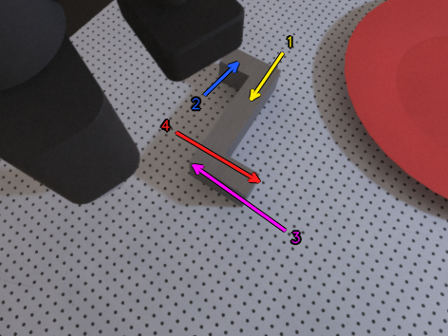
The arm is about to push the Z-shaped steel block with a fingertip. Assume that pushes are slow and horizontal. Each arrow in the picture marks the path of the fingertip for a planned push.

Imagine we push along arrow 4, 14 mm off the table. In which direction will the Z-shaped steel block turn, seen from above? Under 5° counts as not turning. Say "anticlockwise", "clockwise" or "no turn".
anticlockwise
